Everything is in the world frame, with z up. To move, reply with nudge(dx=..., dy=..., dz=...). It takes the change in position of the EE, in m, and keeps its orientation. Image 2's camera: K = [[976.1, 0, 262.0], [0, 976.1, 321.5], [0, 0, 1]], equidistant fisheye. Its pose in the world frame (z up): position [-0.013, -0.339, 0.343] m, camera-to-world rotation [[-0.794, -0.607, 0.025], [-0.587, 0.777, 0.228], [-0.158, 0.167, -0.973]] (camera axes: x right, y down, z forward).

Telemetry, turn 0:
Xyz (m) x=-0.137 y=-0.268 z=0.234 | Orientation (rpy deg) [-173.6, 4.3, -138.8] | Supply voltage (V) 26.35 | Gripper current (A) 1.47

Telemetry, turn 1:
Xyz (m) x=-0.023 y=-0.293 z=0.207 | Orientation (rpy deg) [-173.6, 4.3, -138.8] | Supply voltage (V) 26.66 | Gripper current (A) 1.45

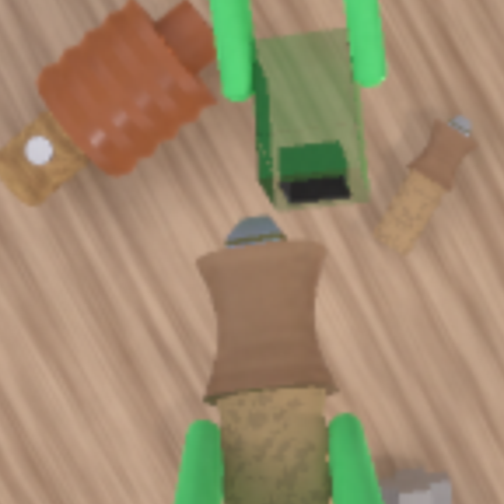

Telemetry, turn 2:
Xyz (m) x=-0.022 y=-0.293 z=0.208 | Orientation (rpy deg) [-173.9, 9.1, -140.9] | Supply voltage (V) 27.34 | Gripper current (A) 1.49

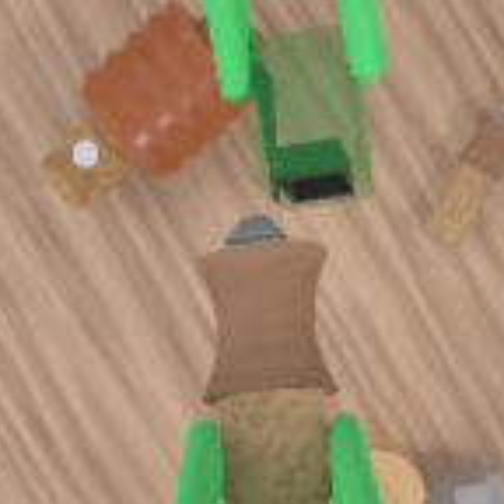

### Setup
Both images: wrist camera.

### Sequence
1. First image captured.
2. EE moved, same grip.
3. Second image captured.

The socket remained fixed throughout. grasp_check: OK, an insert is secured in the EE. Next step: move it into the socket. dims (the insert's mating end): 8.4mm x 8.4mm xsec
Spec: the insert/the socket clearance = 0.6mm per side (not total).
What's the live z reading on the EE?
0.208
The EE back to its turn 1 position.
nudge(dx=-0.001, dy=0.000, dz=-0.001)
